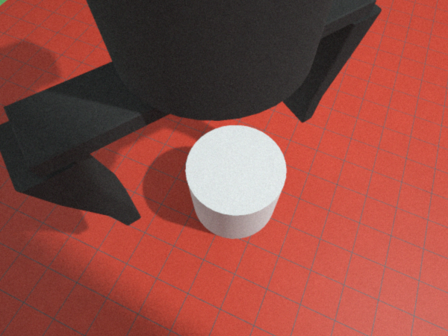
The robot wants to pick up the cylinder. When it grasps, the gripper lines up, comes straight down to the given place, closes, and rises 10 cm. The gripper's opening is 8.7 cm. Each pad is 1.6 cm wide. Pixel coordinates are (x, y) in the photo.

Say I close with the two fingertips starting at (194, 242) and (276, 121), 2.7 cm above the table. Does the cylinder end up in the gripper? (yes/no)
yes
